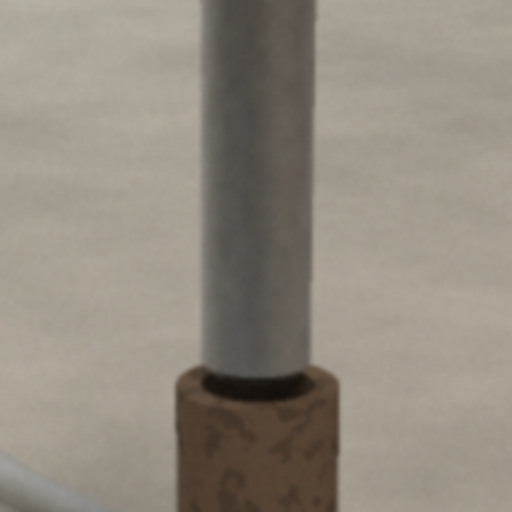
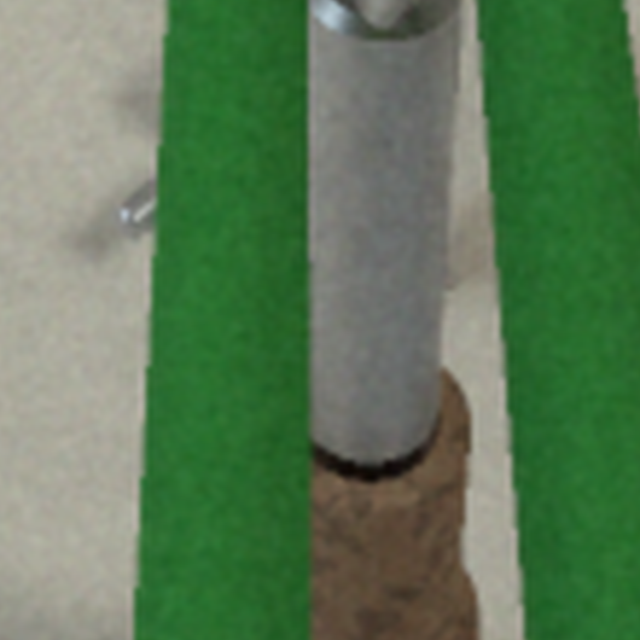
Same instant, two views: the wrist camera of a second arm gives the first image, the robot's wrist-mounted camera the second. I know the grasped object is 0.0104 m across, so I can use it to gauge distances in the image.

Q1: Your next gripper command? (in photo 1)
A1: It's lined up and straight, so slide it straight in.
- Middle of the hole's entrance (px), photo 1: (257, 383)
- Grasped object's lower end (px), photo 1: (255, 370)
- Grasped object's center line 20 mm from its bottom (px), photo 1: (257, 164)
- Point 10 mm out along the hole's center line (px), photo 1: (258, 283)
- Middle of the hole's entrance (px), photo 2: (367, 421)
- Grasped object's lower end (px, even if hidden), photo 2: (368, 412)
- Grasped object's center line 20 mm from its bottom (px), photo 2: (373, 238)
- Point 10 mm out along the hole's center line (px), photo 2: (370, 338)
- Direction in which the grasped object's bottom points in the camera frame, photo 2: [0.00, 0.75, 0.67]
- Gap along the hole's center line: 1.4 mm
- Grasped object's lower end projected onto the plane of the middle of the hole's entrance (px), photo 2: (367, 423)
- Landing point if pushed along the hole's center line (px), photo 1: (255, 384)
